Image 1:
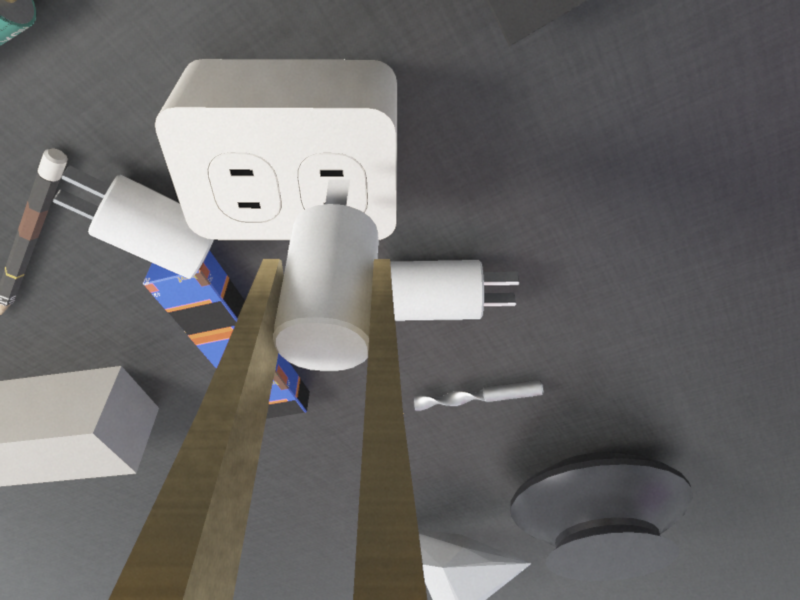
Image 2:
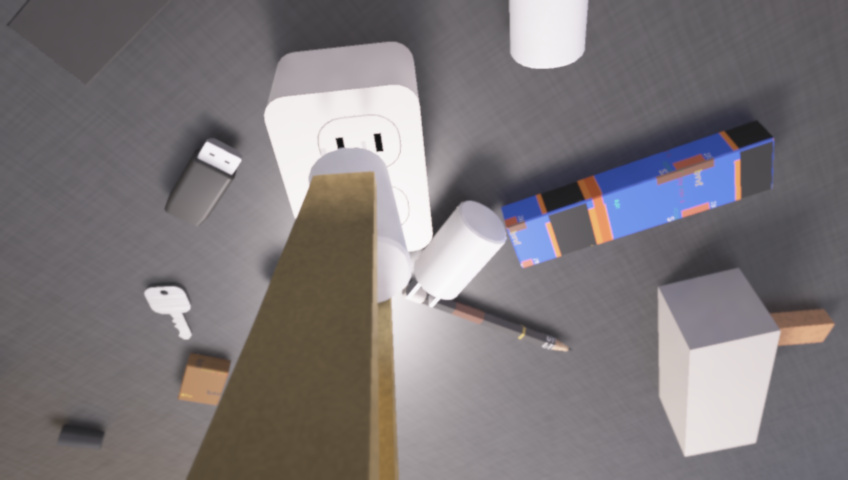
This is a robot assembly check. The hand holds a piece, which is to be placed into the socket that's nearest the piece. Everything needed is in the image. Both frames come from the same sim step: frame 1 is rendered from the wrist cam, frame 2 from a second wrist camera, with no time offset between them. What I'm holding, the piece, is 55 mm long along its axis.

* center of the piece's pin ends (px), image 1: (341, 196)
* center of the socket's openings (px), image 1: (333, 190)
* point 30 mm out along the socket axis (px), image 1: (324, 251)
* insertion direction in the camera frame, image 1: [0.01, -0.72, 0.69]
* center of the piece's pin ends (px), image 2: (344, 152)
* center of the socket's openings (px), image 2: (359, 144)
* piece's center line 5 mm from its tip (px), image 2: (346, 161)
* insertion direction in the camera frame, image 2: [-0.07, -0.67, 0.74]
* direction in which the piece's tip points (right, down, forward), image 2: [-0.19, -0.67, 0.72]
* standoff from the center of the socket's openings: 0.0090 m
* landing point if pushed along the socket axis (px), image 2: (345, 136)
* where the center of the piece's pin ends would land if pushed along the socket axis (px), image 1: (343, 179)
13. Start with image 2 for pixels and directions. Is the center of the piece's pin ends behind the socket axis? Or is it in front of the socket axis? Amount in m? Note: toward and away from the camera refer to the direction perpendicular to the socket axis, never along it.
in front, 0.0027 m
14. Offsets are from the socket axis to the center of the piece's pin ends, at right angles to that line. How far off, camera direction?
2.7 mm too close to the camera.
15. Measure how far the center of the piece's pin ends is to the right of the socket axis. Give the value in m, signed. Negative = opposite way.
-0.0048
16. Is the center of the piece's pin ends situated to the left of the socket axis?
yes
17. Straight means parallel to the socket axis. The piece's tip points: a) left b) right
a
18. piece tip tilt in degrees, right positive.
-7
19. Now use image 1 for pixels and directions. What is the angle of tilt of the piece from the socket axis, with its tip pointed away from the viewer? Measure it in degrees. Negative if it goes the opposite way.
-7
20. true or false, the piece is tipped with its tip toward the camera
true
